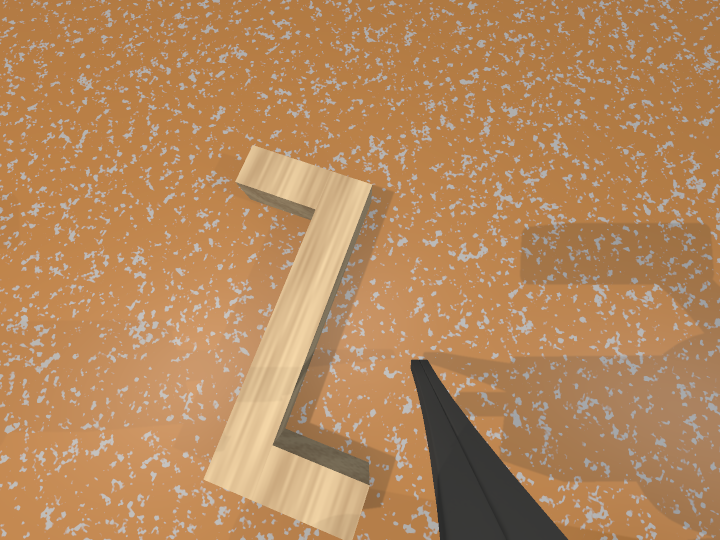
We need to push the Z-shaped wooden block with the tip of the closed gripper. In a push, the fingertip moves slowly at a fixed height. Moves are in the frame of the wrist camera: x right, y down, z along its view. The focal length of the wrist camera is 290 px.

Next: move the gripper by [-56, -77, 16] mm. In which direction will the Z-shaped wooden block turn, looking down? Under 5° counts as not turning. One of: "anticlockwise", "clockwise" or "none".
anticlockwise

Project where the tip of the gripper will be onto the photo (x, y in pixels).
[305, 205]

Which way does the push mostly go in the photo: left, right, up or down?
up
